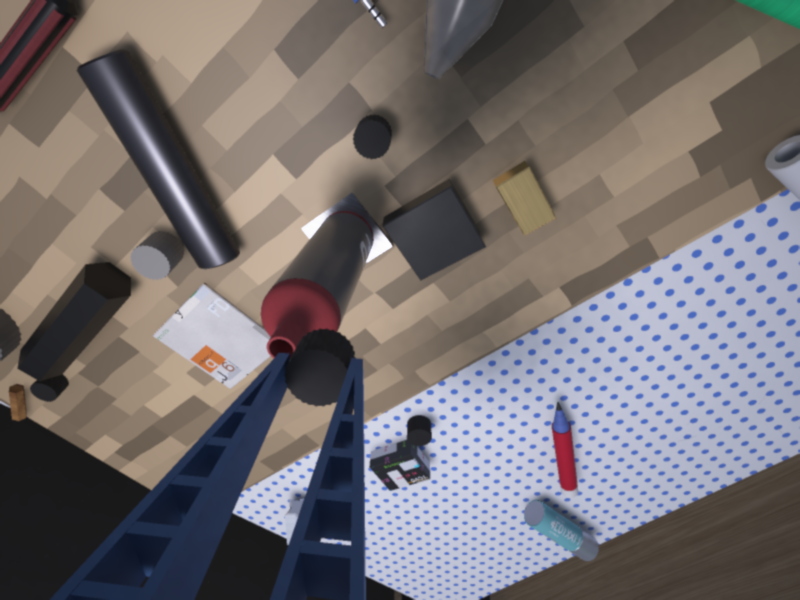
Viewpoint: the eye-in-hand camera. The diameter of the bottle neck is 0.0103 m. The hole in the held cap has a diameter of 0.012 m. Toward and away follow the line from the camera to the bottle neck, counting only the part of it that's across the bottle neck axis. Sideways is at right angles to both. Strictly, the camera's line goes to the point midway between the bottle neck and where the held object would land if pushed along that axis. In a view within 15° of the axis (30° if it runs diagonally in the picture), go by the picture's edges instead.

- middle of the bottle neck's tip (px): (281, 349)
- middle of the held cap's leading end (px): (325, 355)
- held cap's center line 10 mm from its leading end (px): (319, 372)
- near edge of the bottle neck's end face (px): (286, 338)
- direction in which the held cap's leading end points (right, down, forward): [0.04, -0.35, 0.93]
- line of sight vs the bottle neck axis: 39°
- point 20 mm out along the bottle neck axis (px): (259, 387)
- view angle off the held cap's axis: 30°
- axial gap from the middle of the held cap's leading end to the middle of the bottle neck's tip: 13.7 mm
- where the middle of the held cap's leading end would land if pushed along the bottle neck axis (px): (336, 330)
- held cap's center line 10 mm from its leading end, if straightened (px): (317, 376)
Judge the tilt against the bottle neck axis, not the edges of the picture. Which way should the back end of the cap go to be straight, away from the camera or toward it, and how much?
Away from the camera, 8 degrees.
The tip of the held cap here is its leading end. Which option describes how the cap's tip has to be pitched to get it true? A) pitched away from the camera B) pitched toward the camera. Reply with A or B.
B
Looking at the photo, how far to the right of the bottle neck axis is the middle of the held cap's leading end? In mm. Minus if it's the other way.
13.1
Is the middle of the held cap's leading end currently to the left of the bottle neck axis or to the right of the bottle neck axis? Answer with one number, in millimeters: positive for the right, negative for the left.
13.1
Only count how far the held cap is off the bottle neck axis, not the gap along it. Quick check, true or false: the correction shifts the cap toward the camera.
False
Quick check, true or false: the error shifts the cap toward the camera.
True
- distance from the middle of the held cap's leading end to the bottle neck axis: 21.0 mm
